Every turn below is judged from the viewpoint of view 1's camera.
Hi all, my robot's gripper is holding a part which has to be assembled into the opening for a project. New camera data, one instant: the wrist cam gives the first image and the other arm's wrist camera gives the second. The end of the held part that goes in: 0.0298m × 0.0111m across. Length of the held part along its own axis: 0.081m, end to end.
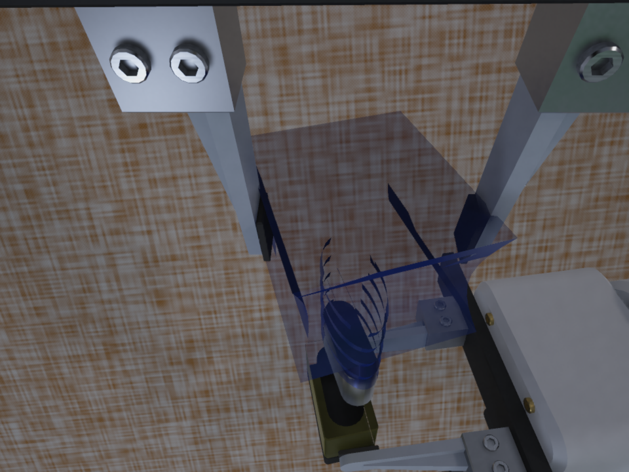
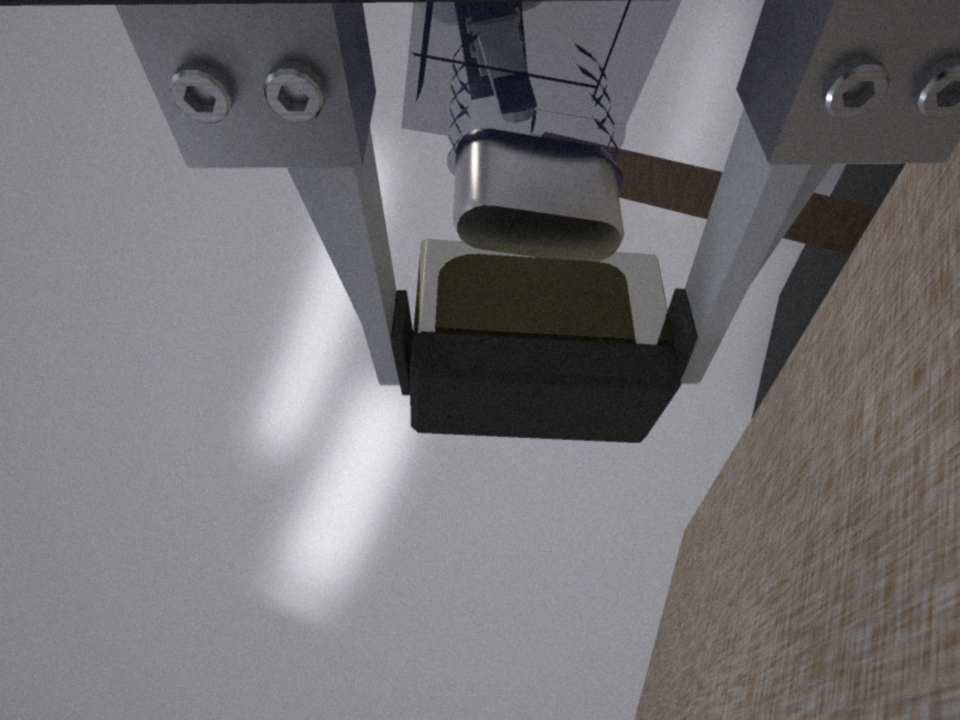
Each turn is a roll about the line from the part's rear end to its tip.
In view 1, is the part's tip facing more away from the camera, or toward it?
Away

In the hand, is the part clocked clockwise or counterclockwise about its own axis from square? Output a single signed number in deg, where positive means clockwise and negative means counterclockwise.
-19

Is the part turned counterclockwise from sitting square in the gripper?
Yes

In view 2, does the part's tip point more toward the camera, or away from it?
Toward
